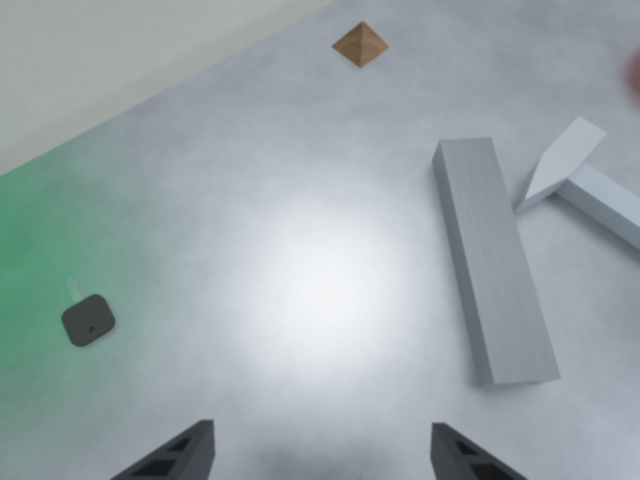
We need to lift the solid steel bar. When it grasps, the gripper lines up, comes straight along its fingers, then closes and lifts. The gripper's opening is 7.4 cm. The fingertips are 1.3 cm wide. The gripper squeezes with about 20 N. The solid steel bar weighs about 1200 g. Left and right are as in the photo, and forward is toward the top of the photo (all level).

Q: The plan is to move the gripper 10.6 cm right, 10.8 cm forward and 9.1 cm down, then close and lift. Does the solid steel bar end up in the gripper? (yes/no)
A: yes

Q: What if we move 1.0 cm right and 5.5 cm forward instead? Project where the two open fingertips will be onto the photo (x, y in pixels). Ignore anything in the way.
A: (253, 284) and (439, 286)

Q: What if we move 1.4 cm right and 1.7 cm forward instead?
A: (257, 386) and (464, 388)

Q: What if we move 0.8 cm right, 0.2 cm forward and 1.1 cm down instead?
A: (242, 431) and (443, 434)

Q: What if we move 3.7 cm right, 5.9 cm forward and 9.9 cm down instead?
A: (321, 331) and (441, 332)

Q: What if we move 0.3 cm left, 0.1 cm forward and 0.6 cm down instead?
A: (210, 434) and (418, 436)

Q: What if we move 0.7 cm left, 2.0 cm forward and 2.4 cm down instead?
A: (216, 384) and (395, 386)

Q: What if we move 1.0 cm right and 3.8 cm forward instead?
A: (252, 327) and (446, 329)

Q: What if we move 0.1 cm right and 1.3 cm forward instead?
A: (222, 397) and (430, 399)
